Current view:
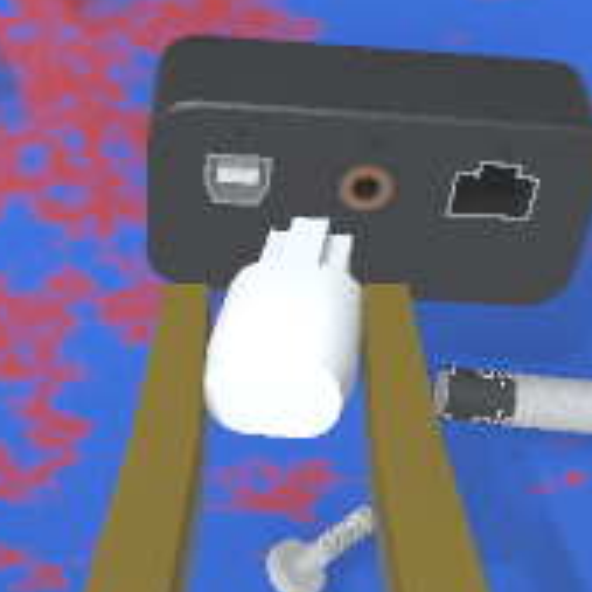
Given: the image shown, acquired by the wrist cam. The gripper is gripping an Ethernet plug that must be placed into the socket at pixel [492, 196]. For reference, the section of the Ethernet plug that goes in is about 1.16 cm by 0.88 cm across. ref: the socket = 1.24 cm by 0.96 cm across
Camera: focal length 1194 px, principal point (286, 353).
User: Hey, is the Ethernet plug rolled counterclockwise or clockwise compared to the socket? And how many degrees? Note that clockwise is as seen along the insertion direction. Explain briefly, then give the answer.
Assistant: Across its tip, its midline runs from (270, 250) to (351, 256)
Matched to the socket, that would run from (270, 246) to (350, 259)
So it's rolled about 5° counterclockwise
Answer: counterclockwise, 5 degrees
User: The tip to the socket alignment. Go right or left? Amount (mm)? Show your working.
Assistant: Tip at (310, 253), socket at (492, 196)
Gap along the axis ≈ 17.3 mm
Pushed straight in, it lands at (307, 179)
Its miss has a component of 181.6 px left
Scale that way ≈ 6.52 px/mm
Offset = 181.6 / 6.52 = 27.9 mm
Answer: right, 27.9 mm
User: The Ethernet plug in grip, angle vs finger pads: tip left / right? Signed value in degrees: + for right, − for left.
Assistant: 8
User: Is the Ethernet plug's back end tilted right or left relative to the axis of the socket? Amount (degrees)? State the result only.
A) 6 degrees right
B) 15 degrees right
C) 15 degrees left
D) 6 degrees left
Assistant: D
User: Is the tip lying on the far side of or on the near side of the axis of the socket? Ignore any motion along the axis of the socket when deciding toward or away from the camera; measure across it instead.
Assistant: near side
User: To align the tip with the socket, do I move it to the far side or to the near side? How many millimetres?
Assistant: far side, 8.6 mm
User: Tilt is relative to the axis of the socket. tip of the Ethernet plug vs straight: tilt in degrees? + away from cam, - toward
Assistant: +15°
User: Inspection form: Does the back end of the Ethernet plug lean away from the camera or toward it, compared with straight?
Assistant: The back end leans 15° toward the camera.
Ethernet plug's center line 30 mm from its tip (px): (281, 361)
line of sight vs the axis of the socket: 39 degrees
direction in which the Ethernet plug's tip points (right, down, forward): [0.13, -0.51, 0.85]
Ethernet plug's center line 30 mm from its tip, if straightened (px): (318, 408)
